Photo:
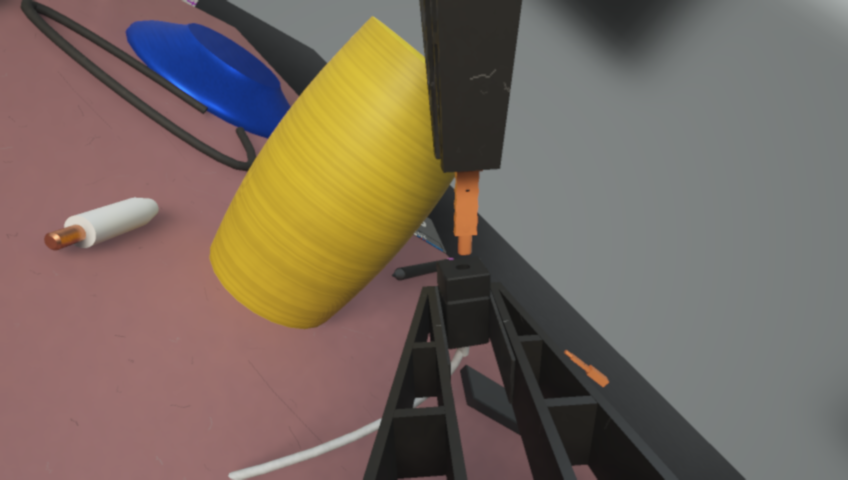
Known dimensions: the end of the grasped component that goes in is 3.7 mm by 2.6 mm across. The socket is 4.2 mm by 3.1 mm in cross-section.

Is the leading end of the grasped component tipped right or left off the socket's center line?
left

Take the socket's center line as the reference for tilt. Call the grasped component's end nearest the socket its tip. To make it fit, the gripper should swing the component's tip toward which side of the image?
Right

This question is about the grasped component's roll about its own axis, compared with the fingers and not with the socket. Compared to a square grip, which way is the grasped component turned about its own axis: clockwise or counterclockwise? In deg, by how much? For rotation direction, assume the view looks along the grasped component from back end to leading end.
Unclear from this view: somewhere between 25° clockwise and 10° counterclockwise. A closer look or another angle would help.

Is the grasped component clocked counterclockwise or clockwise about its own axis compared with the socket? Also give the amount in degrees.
Hard to tell from this view: somewhere between 24° clockwise and 11° counterclockwise. I'd look again from closer, or from another side.

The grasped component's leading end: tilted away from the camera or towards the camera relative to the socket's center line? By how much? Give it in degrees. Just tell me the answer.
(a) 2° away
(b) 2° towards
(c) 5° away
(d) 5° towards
c

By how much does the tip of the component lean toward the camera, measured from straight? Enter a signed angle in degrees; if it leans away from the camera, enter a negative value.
-5°

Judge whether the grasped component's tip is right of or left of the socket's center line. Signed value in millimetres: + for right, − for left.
0.5

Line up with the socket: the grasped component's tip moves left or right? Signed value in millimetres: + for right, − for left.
-0.5

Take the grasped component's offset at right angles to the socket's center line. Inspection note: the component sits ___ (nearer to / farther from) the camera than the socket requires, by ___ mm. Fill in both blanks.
Nearer to, 1.7 mm

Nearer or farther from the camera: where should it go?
farther

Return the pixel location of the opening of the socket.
[462, 266]

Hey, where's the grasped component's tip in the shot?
[464, 252]

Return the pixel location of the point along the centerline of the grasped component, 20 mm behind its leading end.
[466, 185]

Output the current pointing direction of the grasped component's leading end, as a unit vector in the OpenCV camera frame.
[0.01, 0.87, 0.49]

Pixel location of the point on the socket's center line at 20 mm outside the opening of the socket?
[462, 200]

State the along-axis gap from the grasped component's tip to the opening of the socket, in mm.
5.4 mm

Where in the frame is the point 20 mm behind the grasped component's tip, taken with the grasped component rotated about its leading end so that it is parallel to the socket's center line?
[464, 183]

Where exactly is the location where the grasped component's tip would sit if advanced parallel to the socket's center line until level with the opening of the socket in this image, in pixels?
[464, 269]
